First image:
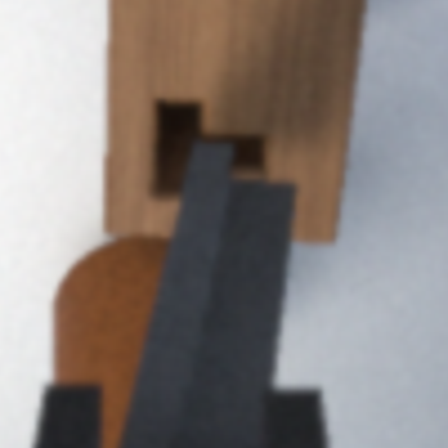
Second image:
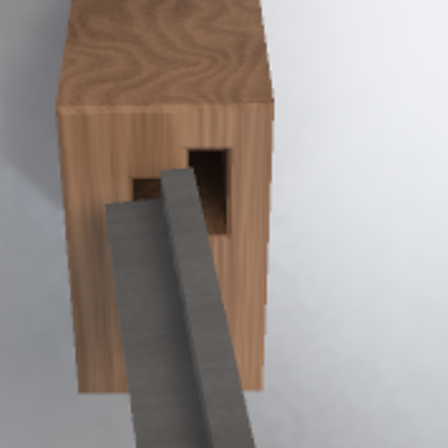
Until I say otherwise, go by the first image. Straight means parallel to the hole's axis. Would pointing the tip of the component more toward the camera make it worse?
No

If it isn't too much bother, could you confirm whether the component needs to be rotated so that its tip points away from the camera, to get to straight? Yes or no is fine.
No

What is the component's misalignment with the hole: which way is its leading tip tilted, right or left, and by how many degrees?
Right, 6 degrees

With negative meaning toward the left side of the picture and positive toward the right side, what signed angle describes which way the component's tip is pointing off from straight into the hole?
+6°

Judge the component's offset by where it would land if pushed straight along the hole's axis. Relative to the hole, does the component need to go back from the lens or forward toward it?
Forward toward the lens, 1.7 mm.

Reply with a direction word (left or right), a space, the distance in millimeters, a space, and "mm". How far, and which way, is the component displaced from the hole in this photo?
right 4.1 mm

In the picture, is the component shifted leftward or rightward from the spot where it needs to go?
It's shifted rightward.

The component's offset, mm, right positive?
4.1 mm
